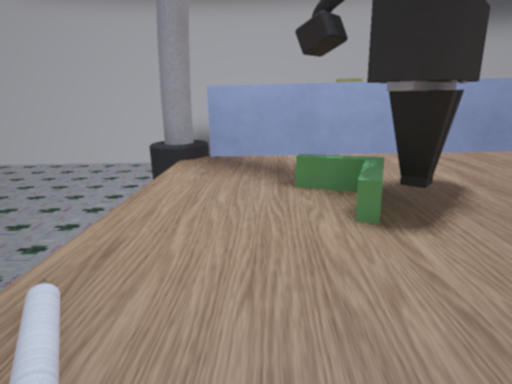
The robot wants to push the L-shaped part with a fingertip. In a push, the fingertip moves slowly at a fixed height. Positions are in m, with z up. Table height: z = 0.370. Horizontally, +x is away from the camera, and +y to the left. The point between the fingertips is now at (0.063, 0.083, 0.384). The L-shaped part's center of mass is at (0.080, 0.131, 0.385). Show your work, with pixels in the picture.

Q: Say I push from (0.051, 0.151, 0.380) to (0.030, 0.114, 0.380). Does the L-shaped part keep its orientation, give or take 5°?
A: Center of mass: (353, 179)
Path: (337, 195) to (394, 202)
Looking along the push, its line passes 0.035 m right of the center of mass.
Pushing on the right turns it counterclockwise.
Answer: No
